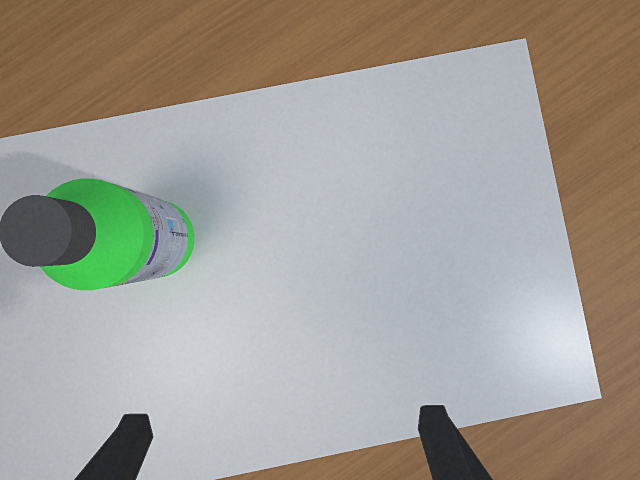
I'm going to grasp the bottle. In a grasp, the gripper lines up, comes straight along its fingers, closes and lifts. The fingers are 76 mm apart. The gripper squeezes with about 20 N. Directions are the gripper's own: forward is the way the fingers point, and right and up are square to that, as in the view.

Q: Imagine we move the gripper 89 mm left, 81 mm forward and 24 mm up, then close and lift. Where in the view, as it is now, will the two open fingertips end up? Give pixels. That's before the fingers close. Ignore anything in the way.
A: (1, 238) and (176, 235)

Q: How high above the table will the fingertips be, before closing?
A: 102 mm

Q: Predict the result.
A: It's held firmly, and lifts cleanly.

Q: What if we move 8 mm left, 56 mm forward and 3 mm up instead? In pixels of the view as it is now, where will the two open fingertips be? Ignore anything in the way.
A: (179, 307) and (366, 303)

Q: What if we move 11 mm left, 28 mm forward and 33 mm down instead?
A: (162, 429) and (363, 423)
